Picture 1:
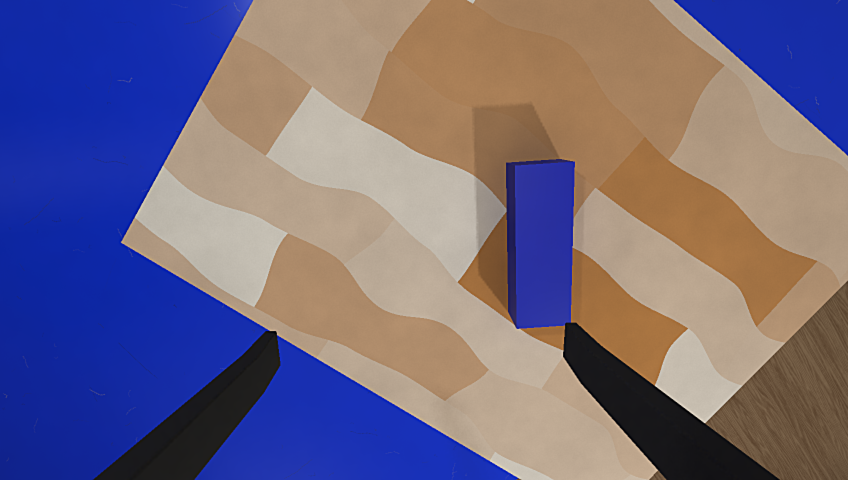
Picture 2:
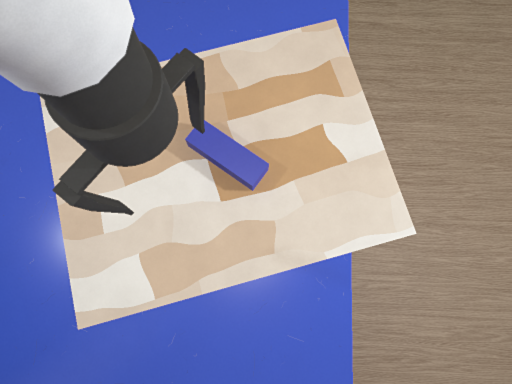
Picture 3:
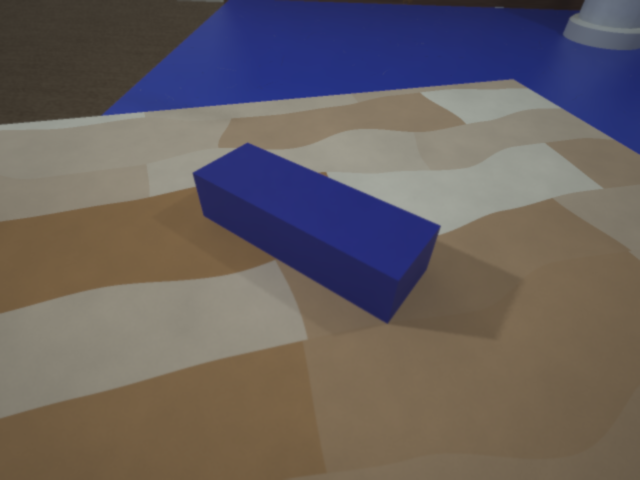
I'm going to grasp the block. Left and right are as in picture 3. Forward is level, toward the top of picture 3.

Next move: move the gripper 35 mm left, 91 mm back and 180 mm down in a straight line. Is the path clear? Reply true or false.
false
